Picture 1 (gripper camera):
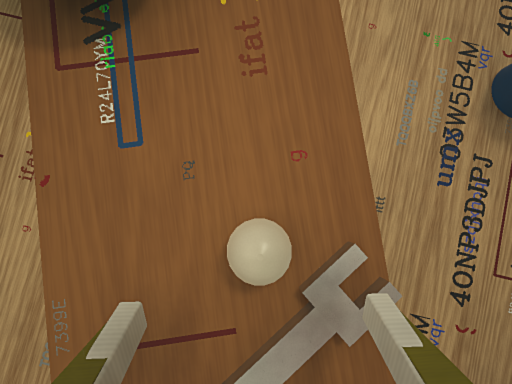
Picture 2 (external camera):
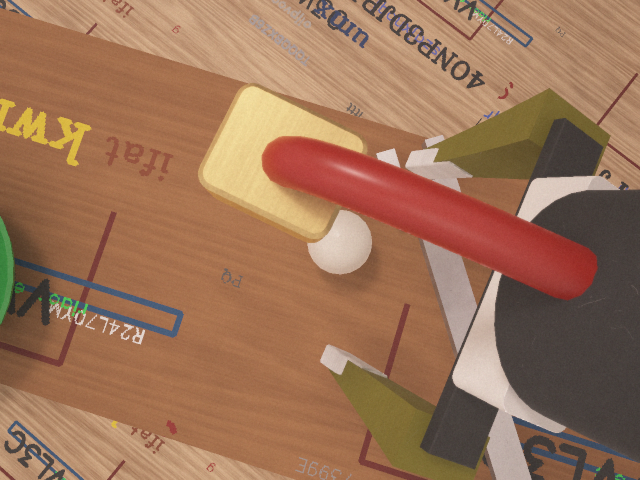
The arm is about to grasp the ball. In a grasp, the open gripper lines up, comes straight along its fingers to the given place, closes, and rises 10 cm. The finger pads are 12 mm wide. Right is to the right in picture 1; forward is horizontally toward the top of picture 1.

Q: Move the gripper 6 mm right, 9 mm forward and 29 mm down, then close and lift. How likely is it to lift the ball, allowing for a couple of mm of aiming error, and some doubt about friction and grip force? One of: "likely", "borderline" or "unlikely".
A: borderline
